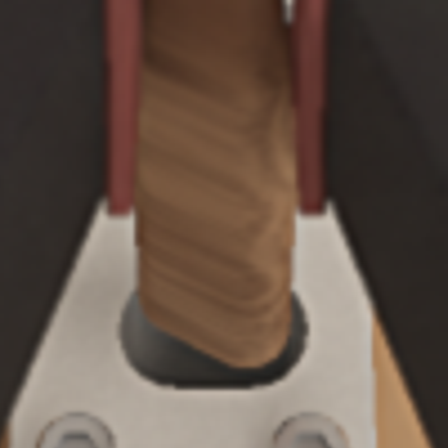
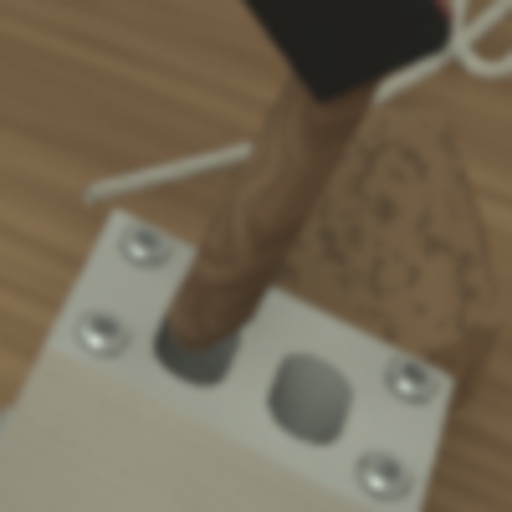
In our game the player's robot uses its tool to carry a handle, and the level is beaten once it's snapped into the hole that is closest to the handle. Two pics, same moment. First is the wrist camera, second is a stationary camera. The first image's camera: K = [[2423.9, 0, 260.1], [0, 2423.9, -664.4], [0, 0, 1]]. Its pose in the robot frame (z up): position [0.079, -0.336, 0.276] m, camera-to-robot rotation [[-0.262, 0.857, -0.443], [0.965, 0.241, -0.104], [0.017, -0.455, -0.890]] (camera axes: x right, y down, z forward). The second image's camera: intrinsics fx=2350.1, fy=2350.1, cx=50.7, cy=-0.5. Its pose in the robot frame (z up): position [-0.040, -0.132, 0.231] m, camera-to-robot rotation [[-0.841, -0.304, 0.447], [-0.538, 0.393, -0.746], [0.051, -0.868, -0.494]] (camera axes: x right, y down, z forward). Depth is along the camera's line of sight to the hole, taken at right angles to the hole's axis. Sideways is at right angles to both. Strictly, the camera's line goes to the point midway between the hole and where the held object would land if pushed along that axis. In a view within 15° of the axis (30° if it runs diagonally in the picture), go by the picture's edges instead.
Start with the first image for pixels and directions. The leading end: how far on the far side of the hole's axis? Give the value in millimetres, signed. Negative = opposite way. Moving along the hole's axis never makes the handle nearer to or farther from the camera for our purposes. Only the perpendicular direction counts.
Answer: 0
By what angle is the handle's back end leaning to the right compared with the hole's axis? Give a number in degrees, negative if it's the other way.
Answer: 0
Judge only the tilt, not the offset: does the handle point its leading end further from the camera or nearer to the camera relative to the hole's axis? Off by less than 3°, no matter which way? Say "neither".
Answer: neither
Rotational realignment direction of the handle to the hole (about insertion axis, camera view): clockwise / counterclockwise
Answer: counterclockwise
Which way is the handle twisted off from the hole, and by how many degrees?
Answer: Clockwise, 27°
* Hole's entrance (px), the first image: (213, 329)
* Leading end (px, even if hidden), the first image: (213, 326)
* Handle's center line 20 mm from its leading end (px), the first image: (213, 222)
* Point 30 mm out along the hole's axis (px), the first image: (214, 167)
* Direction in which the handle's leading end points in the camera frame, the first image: [-0.02, 0.70, 0.71]
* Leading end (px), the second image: (198, 335)
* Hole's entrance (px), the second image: (197, 340)
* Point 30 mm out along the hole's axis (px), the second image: (293, 162)
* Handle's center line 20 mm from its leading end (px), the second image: (261, 218)
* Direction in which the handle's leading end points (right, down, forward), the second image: [-0.34, 0.77, 0.54]
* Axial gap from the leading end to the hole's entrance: 1 mm
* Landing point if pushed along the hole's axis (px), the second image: (196, 340)
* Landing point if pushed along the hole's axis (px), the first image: (213, 331)
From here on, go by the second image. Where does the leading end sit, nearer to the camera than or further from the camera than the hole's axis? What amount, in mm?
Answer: 0 mm
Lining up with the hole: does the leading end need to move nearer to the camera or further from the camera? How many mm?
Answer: 0 mm
